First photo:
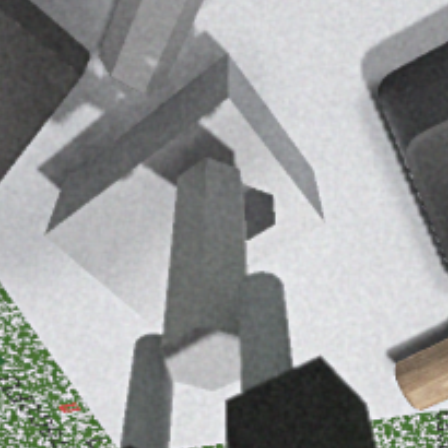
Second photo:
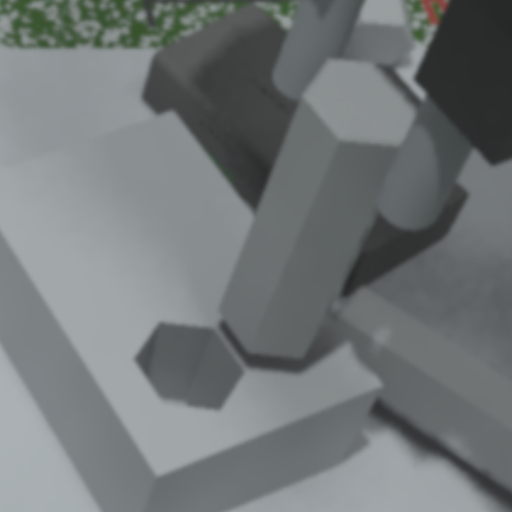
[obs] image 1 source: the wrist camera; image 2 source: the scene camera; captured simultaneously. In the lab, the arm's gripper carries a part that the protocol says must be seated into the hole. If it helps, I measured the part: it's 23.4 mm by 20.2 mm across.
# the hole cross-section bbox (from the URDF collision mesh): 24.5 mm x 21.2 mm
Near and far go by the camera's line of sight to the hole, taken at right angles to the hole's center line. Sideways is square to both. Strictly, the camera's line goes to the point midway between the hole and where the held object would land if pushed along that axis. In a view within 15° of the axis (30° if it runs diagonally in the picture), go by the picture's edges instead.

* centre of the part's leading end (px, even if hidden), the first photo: (211, 187)
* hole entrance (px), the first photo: (244, 213)
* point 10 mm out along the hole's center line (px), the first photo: (245, 229)
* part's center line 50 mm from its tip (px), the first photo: (209, 289)
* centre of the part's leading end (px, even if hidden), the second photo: (270, 318)
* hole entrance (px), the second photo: (189, 365)
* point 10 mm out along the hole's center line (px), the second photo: (198, 341)
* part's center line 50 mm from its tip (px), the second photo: (330, 182)
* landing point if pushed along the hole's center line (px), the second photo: (261, 337)
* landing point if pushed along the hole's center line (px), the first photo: (211, 174)
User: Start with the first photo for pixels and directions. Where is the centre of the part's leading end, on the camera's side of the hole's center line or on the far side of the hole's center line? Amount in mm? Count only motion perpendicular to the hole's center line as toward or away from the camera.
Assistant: camera's side, 15.5 mm
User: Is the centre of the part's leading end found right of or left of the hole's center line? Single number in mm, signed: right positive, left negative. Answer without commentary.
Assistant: -11.1
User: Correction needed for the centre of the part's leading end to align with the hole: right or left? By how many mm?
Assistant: right, 11.1 mm
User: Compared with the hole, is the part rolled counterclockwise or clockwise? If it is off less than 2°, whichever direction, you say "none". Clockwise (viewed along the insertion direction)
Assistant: none
